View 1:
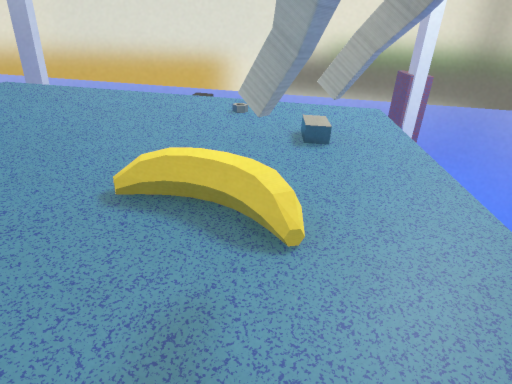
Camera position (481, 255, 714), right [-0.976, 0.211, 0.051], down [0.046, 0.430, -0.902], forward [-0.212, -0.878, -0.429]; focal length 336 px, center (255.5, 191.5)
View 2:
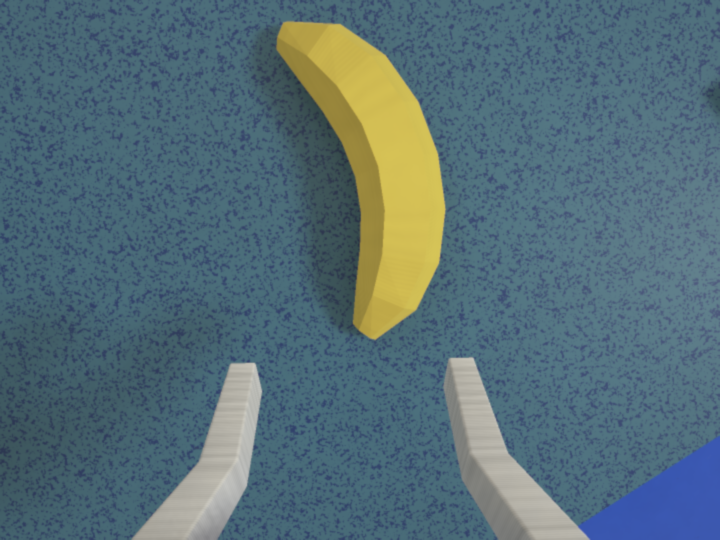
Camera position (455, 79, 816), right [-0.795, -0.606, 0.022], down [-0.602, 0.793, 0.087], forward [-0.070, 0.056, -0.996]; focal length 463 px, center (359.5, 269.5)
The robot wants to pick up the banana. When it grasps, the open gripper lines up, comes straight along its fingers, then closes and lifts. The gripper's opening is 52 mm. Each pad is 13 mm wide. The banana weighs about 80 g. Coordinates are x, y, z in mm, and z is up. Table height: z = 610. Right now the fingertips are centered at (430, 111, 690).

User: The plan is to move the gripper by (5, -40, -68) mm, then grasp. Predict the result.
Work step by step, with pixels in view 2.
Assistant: Open fingertips: (337, 243) and (461, 240)
Their height above the table: 12 mm
Way in: clear.
The fingers overlap it by 22 mm from their tips.
Width at the pads: 34 mm
Once gripped, the pads press on it about 10° from head-on.
Weight: about 80 g
Center of mass: (379, 170)
The pads can hold that.
Answer: It's held firmly, and lifts cleanly.
